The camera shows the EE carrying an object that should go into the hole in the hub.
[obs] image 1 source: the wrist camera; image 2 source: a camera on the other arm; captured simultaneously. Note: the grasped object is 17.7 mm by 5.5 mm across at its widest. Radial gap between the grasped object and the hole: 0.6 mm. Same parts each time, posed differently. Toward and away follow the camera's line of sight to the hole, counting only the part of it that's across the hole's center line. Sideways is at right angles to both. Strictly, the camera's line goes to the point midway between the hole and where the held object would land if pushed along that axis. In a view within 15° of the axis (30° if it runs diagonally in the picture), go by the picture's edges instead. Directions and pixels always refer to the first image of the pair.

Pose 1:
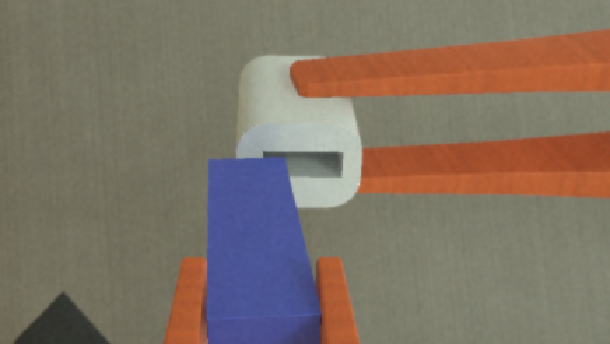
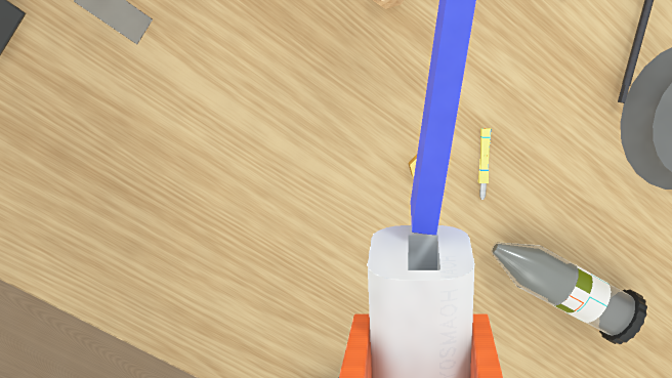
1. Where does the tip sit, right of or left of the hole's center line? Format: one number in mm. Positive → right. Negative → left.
-13.2

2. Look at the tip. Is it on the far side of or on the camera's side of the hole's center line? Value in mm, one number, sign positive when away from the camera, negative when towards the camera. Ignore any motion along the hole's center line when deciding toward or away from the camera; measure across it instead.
-0.6

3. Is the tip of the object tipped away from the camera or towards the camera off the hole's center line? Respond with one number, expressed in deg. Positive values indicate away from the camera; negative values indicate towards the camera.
8

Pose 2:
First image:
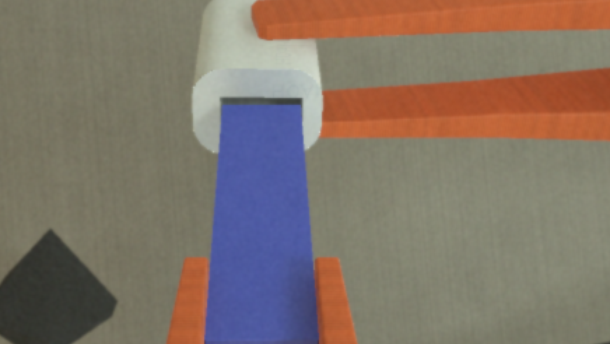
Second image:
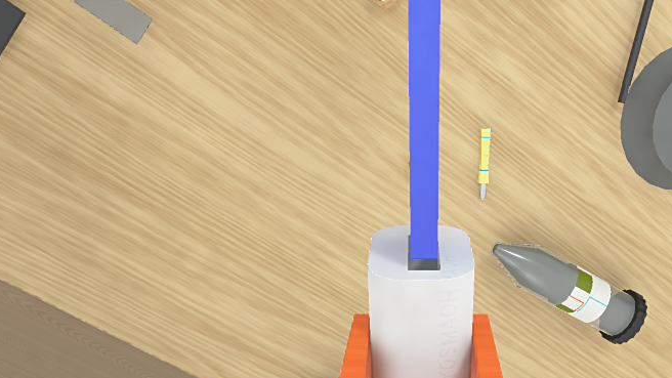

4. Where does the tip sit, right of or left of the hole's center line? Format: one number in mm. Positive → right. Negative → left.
0.0

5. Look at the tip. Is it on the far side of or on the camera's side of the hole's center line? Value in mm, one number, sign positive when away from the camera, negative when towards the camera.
0.0

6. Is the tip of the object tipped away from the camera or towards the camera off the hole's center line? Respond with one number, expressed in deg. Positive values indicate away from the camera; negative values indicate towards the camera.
0

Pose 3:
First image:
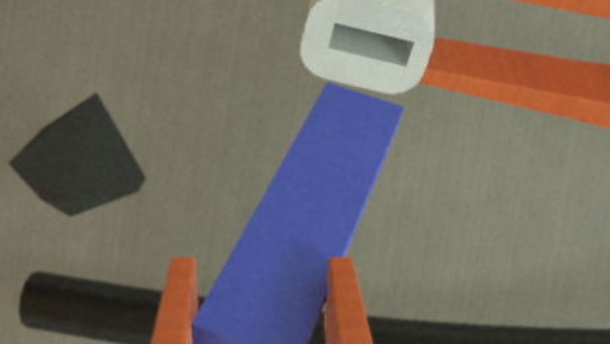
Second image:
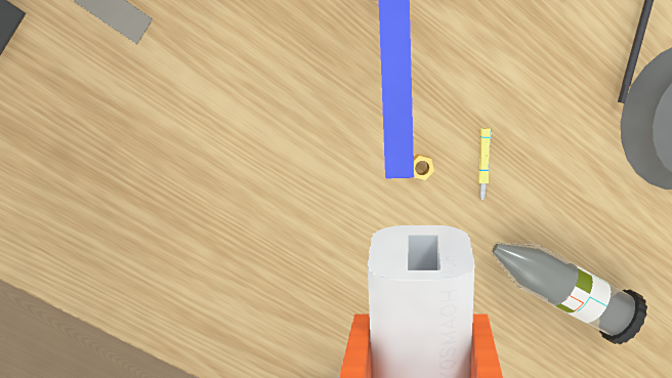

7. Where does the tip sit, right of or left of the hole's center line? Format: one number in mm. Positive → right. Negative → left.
-0.4

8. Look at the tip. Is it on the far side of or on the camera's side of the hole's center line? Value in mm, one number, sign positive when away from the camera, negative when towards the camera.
4.9

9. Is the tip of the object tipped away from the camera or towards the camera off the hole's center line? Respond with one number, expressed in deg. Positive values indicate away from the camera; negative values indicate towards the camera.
1

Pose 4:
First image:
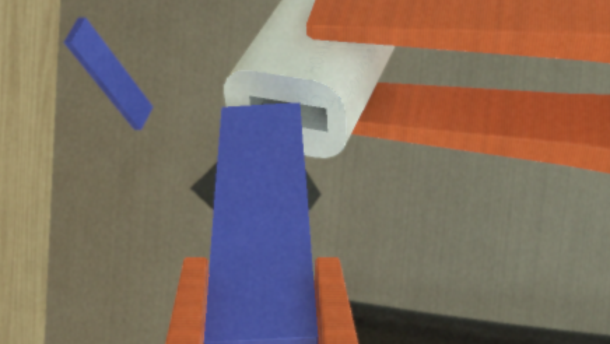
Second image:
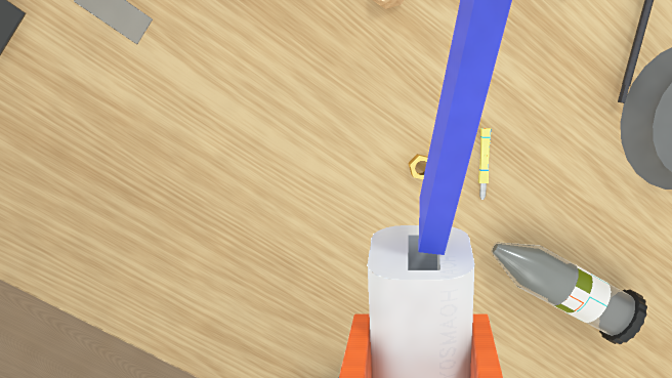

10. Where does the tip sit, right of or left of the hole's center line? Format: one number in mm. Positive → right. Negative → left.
-5.0

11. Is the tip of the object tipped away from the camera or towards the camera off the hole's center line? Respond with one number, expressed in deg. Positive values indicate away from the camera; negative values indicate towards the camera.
19

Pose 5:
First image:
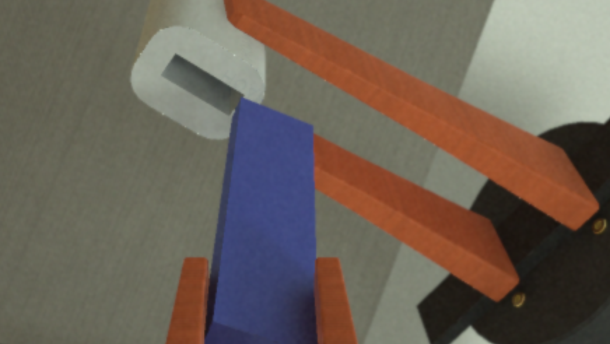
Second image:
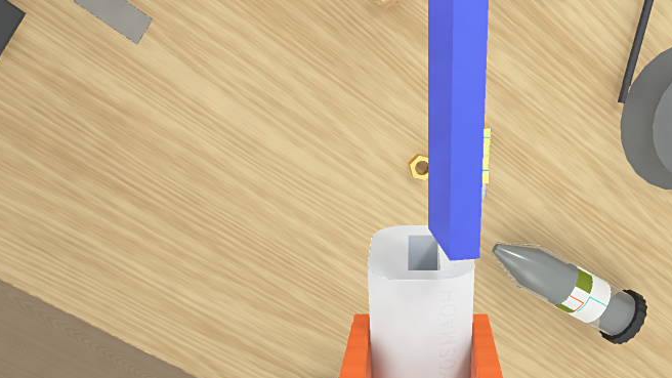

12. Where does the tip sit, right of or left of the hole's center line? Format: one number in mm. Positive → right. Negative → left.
16.4

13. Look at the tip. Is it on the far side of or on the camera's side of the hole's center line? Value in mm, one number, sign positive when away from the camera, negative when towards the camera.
3.7

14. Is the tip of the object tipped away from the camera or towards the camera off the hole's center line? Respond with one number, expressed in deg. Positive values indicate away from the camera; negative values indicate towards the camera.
1
